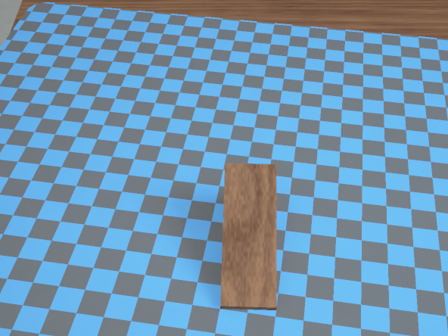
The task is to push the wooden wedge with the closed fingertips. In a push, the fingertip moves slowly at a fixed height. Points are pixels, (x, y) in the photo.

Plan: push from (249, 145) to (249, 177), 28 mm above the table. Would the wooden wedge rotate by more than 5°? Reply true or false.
false
